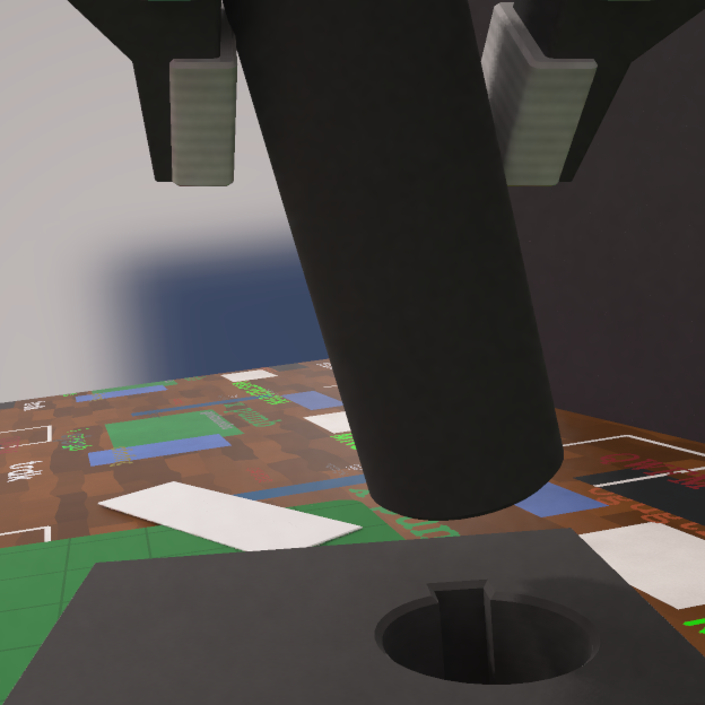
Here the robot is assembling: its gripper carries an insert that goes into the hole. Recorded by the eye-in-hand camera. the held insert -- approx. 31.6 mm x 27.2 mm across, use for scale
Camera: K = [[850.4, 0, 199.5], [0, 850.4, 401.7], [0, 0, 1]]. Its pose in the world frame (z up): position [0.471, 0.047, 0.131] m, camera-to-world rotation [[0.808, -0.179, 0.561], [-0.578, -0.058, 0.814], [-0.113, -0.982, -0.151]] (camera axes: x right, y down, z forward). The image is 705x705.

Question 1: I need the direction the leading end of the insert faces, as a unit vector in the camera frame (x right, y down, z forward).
[0.32, 0.90, 0.31]
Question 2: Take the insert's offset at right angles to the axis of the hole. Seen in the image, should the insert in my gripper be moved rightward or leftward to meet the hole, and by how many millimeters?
Rightward, 1.1 mm
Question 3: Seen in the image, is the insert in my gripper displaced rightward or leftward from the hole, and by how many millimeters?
Leftward, 1.1 mm
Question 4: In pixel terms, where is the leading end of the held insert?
x=463, y=473
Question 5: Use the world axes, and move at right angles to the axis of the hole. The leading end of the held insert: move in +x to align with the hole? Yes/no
no
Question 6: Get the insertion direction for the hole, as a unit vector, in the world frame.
[0.00, 0.00, -1.00]
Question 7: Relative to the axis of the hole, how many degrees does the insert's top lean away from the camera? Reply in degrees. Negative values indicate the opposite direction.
-13
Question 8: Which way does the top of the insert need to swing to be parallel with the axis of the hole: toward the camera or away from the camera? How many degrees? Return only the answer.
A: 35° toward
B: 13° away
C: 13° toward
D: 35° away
B
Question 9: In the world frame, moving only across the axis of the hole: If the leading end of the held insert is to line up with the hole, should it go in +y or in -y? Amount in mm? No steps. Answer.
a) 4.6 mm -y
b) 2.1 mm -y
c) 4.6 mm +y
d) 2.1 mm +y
a
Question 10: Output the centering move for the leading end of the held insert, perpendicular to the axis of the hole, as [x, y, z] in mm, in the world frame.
[-4.1, -4.6, 0.0]
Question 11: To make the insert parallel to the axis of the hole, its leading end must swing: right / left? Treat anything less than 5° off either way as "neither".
left
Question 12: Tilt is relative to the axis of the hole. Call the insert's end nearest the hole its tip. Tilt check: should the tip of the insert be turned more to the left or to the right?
left
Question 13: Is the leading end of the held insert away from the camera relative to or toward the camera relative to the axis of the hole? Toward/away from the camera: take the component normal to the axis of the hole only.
away
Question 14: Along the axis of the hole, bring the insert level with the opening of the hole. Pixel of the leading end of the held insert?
x=473, y=614
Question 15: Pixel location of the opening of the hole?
x=482, y=632
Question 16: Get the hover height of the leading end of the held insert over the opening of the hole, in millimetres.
21.3 mm
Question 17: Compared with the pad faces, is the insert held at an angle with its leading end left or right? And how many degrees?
right, 19°
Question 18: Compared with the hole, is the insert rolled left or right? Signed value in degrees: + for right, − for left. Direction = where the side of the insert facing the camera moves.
6
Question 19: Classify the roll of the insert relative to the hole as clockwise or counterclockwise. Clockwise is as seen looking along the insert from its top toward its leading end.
counterclockwise
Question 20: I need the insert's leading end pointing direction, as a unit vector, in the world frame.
[0.27, 0.02, -0.96]
